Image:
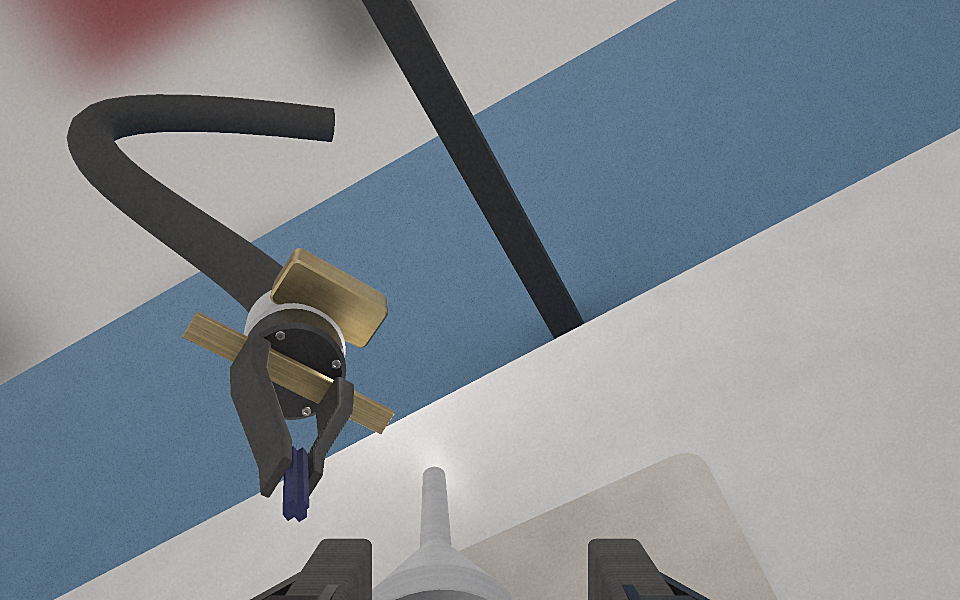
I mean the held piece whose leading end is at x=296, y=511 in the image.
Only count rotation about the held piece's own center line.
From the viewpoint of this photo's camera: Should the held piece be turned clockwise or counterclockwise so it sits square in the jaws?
counterclockwise
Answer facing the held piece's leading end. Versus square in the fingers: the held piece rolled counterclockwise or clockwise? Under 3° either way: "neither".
clockwise
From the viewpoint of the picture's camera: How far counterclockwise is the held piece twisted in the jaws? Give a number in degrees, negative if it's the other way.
-27
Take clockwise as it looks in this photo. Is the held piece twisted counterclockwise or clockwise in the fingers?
clockwise
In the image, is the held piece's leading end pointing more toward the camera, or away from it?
toward
